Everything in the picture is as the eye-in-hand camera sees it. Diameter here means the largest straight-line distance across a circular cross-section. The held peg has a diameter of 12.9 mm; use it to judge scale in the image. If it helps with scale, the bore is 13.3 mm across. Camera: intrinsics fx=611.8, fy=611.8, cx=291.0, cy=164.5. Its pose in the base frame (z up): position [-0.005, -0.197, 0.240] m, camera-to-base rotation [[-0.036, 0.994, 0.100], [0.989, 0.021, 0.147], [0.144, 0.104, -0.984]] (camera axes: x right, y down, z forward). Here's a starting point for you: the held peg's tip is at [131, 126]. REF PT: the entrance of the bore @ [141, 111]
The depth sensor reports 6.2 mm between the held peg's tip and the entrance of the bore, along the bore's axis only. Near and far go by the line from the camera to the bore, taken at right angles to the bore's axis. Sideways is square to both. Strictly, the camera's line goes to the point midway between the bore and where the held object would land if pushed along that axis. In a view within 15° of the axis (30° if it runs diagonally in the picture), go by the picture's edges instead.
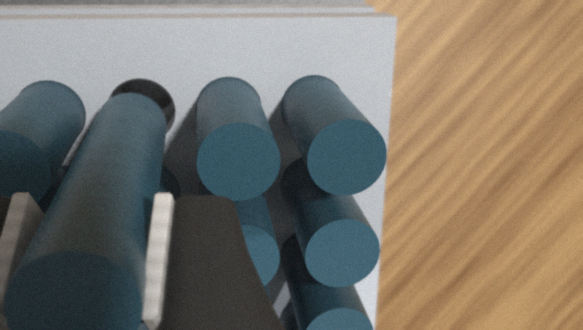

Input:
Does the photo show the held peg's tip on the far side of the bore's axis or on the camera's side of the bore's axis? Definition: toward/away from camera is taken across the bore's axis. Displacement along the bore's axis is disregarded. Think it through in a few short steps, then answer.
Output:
Tip at [131, 126], bore at [141, 111]
Gap along the axis ≈ 6.2 mm
Pushed straight in, it lands at [134, 117]
Its miss has a component of 7.3 px away from the camera
Scale that way ≈ 4.86 px/mm
Offset = 7.3 / 4.86 = 1.5 mm
So: Far side

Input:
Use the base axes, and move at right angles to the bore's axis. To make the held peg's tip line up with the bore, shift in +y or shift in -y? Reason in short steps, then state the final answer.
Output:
Move right ≈ 0.9 mm, along [0.28, 0.96, -0.09]
Move away from the camera ≈ -1.5 mm, along [0.93, -0.29, -0.24]
y: 0.9 × 0.96 + -1.5 × -0.29 = 1.3 mm
So: +y

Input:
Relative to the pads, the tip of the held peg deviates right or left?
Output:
Left

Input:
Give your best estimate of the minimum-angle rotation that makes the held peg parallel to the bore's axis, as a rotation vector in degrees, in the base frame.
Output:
[0, 0, 0]

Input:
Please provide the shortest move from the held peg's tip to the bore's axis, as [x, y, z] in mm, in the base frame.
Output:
[-1.1, 1.3, 0.3]

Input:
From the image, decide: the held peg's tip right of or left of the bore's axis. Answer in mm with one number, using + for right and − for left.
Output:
-0.9

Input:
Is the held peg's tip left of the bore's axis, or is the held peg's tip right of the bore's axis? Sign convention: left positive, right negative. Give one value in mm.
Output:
+0.9

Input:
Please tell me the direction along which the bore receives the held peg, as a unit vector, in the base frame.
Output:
[-0.25, -0.02, -0.97]
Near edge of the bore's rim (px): [151, 80]
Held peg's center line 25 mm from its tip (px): [116, 175]
